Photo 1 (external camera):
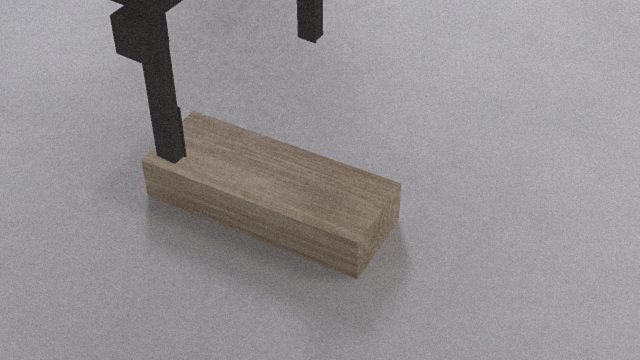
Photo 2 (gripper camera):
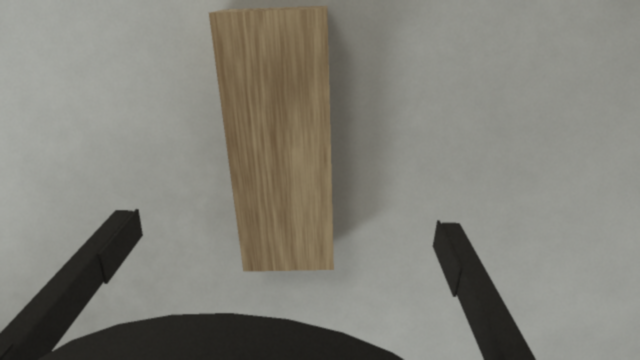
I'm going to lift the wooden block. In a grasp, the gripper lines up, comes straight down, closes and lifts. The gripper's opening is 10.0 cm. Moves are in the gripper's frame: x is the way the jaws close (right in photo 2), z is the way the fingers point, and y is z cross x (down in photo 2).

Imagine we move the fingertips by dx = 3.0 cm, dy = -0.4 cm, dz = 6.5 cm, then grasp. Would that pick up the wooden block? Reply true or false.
false
